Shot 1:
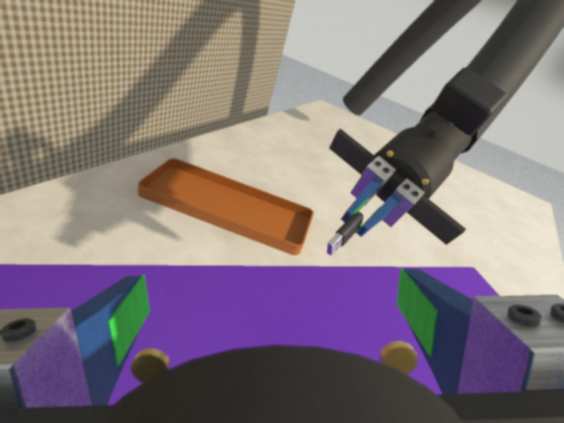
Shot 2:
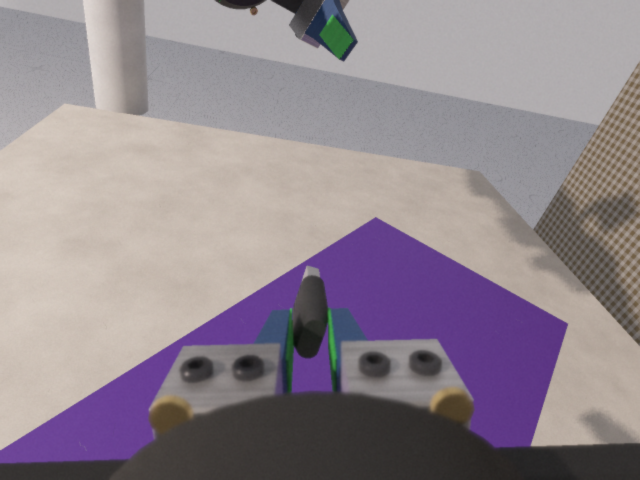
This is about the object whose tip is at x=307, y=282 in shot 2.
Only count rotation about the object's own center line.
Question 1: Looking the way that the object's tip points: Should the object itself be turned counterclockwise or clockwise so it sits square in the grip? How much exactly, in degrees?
19° counterclockwise
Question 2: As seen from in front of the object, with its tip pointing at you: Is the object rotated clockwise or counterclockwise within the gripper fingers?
Counterclockwise
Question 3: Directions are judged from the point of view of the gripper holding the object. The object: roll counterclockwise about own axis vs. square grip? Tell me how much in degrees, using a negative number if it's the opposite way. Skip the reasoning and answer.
-19
